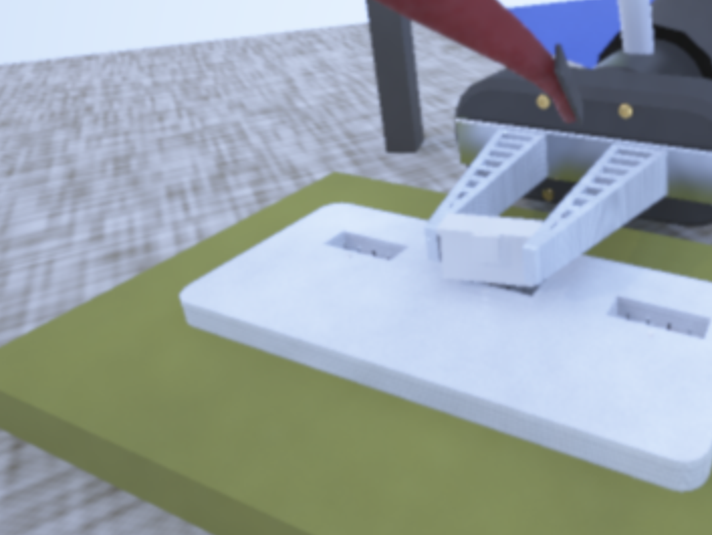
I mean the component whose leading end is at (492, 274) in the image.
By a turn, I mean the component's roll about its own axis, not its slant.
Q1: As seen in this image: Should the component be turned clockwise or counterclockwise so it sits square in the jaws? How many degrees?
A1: clockwise, 15°
